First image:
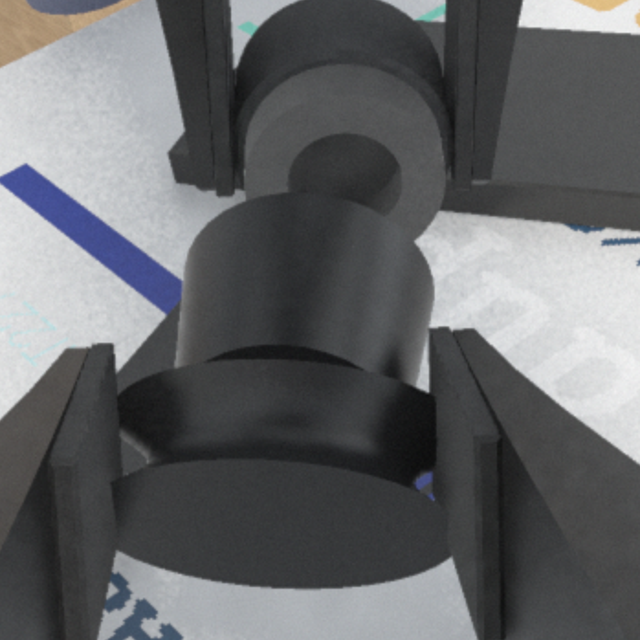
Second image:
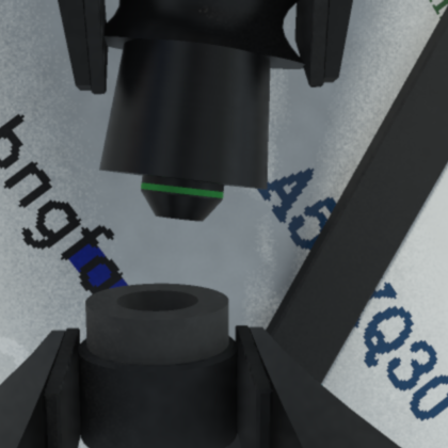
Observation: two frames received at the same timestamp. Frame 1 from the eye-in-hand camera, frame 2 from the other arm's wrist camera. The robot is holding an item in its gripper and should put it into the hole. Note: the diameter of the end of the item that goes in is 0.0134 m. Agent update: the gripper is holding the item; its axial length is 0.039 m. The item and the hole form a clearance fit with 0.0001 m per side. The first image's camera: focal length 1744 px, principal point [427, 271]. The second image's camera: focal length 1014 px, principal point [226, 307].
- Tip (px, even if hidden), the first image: [315, 248]
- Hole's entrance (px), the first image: [345, 183]
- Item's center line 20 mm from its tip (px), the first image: [295, 379]
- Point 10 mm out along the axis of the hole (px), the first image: [347, 229]
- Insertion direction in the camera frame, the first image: [-0.07, -0.57, 0.82]
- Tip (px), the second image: [179, 218]
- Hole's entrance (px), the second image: [157, 300]
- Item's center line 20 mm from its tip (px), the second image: [192, 94]
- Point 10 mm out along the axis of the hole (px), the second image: [156, 241]
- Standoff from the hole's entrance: 14 mm
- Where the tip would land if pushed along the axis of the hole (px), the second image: [179, 300]
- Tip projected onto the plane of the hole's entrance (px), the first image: [313, 183]

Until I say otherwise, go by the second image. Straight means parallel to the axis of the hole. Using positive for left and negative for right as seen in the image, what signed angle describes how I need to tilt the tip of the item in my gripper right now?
-7°

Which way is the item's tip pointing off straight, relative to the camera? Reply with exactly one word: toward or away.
toward

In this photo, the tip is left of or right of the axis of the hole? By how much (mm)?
4 mm right
